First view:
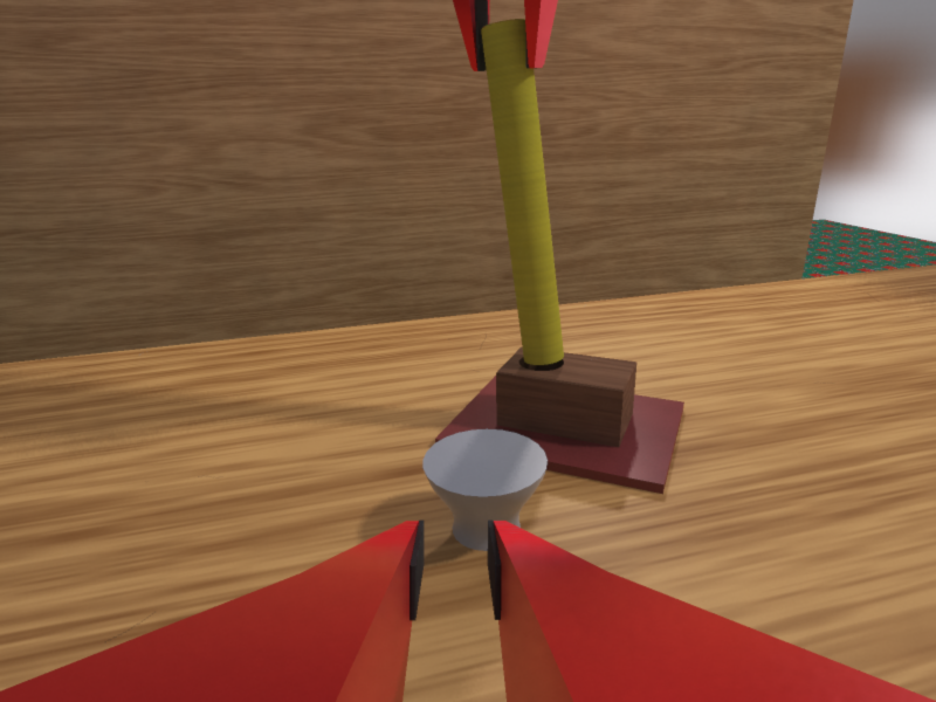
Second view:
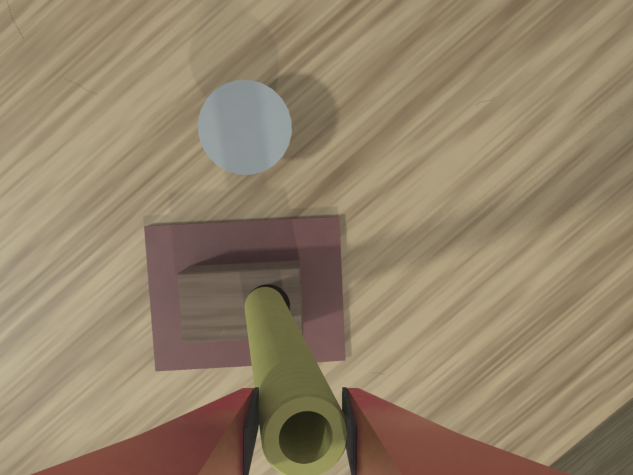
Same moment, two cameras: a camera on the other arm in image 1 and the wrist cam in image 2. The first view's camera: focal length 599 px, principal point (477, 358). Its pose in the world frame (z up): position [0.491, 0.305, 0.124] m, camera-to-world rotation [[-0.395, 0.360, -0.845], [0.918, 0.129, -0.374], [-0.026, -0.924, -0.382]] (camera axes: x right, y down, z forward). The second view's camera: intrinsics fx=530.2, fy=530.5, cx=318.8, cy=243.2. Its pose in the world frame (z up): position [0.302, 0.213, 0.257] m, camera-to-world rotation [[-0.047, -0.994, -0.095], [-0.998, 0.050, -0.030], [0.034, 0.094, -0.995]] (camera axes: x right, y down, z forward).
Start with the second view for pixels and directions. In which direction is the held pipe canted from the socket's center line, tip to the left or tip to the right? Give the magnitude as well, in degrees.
7° left
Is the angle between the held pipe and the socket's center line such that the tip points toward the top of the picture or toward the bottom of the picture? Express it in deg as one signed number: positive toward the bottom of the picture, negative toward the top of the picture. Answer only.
+1
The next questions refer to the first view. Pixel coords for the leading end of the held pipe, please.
(543, 357)
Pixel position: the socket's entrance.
(541, 362)
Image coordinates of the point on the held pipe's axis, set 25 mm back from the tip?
(537, 303)
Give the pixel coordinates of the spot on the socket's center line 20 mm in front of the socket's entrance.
(542, 320)
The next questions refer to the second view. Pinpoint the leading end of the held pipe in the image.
(264, 306)
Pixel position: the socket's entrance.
(267, 306)
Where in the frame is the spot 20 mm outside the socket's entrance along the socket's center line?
(264, 316)
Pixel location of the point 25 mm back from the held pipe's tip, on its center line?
(268, 318)
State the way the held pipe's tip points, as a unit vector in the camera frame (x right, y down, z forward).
[-0.16, -0.08, 0.98]
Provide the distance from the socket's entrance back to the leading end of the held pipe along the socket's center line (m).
0.0025
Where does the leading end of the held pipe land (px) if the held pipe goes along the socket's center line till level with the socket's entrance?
(265, 305)
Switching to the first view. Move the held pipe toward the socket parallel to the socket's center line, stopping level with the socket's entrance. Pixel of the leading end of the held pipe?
(543, 362)
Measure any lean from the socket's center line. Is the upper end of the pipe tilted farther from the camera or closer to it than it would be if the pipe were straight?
farther
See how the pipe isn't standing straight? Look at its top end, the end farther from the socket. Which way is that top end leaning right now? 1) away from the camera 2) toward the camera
1
